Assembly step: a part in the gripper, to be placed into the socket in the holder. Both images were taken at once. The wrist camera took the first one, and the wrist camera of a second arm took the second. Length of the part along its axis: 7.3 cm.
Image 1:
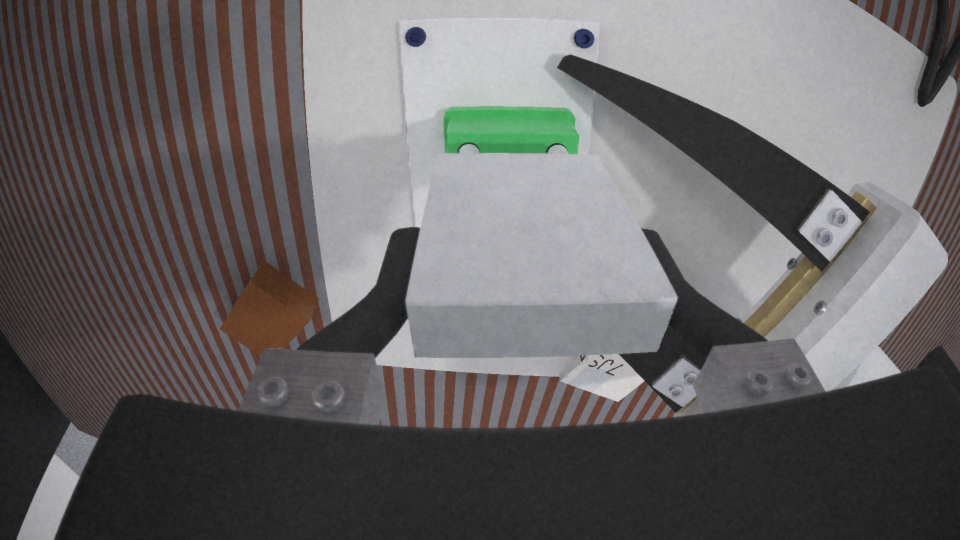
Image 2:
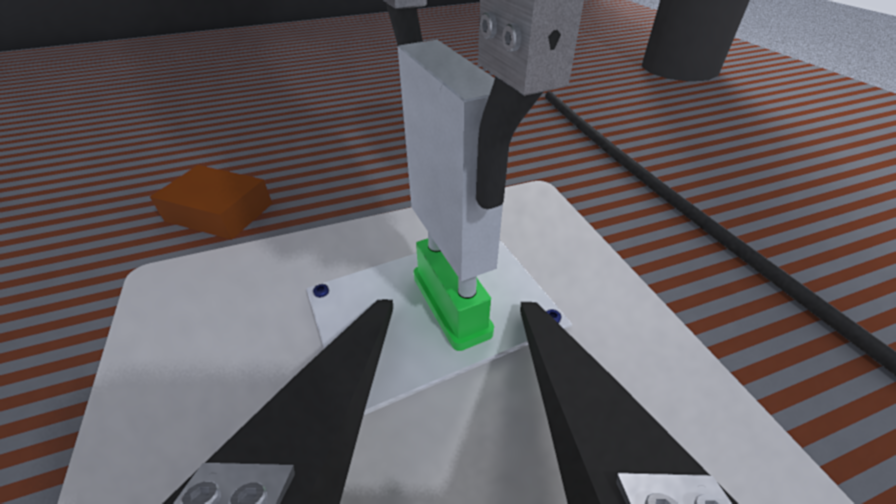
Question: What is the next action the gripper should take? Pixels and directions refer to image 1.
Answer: It's lined up and straight, so push it straight in.

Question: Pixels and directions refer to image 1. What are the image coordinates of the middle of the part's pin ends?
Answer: (513, 153)

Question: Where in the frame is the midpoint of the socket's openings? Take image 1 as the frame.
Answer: (513, 152)

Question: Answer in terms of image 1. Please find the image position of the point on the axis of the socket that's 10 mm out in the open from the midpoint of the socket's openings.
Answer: (515, 166)

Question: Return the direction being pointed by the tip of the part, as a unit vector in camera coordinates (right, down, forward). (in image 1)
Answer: [0.00, -0.60, 0.80]

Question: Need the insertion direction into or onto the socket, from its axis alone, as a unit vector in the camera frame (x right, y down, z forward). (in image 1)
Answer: [0.00, -0.60, 0.80]

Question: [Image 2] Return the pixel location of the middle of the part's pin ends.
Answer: (451, 267)

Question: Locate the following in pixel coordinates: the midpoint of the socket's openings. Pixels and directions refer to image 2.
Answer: (450, 267)

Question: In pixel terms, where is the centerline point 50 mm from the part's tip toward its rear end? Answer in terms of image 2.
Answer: (449, 147)

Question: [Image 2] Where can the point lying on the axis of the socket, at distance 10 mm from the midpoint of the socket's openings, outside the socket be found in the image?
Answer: (450, 248)

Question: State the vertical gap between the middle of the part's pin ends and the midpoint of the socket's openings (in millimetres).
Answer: 0.2 mm

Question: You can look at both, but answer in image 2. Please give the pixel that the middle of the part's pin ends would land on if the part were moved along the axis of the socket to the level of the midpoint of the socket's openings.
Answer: (451, 268)

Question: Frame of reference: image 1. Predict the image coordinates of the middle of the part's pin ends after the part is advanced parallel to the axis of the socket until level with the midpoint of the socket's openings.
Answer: (513, 152)
